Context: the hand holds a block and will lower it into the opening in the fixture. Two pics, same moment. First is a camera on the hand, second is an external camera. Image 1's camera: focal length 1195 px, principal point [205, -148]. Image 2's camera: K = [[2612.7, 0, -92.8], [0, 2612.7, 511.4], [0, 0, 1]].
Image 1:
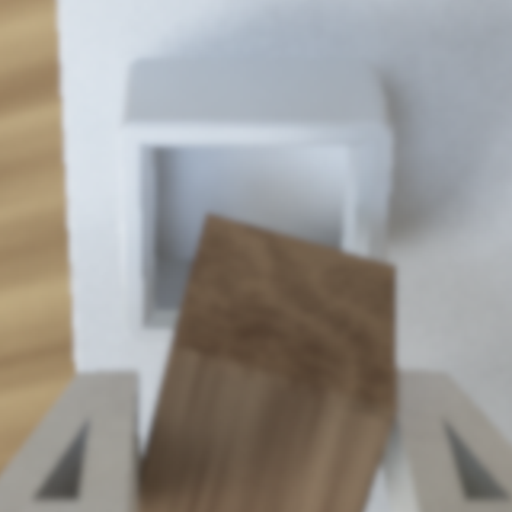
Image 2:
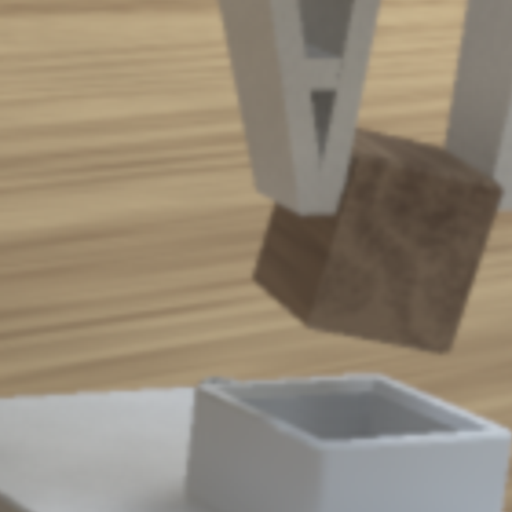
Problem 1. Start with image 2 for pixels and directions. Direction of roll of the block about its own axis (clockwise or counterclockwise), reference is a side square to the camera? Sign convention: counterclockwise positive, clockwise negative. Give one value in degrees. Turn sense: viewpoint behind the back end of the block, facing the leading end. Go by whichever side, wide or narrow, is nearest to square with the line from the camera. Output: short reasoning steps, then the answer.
Across its leading end, its midline runs from [282, 306] to [411, 331]
Square to the camera, that would run from [277, 298] to [418, 340]
So it's rolled about 26° counterclockwise
Answer: +26
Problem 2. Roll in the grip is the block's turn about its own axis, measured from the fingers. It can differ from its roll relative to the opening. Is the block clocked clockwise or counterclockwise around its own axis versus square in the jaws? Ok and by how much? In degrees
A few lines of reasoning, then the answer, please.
Across its leading end, its midline runs from [282, 306] to [411, 331]
Square in the fingers, that would run from [289, 311] to [404, 326]
So it's rolled about 13° clockwise
Answer: 13° clockwise
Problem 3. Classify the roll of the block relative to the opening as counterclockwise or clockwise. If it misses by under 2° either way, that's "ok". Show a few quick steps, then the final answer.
Across its leading end, its midline runs from [282, 306] to [411, 331]
Matched to the opening, that would run from [288, 311] to [404, 326]
So it's rolled about 12° clockwise
Answer: Clockwise
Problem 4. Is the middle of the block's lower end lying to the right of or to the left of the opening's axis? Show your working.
Leading end at [347, 319], opening at [351, 408]
Gap along the axis ≈ 10.8 mm
Pushed straight in, it lands at [336, 408]
Its miss has a component of 14.5 px left
Scale that way ≈ 8.6 px/mm
Offset = 14.5 / 8.6 = 1.7 mm
Answer: Left
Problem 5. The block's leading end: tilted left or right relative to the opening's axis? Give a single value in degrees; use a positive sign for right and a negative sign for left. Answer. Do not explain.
-10
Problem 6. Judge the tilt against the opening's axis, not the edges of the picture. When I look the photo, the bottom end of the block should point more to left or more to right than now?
right
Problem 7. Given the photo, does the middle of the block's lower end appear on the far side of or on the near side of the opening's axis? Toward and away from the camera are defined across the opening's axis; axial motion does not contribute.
Near side
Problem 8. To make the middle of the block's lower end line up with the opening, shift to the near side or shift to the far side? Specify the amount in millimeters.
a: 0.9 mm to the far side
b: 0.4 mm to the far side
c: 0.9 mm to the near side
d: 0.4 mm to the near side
a
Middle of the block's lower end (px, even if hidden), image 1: [278, 315]
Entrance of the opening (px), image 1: [254, 238]
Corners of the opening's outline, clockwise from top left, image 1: [151, 152], [360, 152], [351, 319], [154, 319]
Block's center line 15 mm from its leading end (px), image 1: [262, 426]
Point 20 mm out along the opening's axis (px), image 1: [263, 387]
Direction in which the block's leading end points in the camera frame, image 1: [0.15, -0.25, 0.96]
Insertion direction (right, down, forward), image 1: [0.00, -0.35, 0.94]
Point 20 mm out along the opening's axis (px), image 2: [371, 241]
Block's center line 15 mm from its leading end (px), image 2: [386, 196]
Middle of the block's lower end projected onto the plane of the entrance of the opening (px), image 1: [272, 241]
